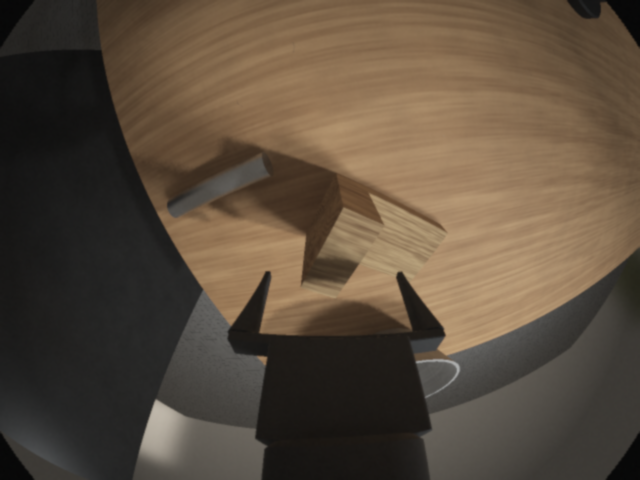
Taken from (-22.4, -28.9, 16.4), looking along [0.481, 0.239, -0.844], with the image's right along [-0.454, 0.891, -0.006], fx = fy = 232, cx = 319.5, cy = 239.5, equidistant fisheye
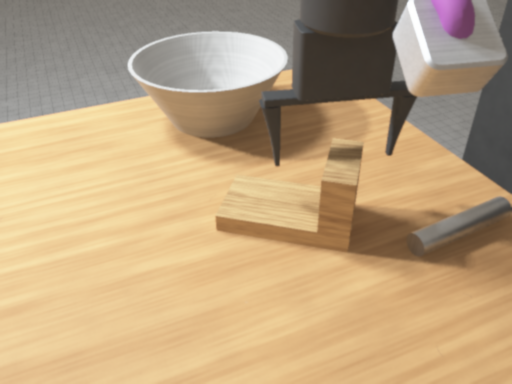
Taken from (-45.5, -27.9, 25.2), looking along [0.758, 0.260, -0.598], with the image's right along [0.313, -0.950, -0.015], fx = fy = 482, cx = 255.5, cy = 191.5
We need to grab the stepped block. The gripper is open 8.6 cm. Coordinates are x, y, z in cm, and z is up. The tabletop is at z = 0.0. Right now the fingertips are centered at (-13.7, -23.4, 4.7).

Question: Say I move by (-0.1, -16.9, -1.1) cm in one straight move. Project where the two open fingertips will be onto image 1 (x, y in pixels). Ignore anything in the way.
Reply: (96, 180) and (169, 165)

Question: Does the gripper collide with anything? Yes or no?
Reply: Yes
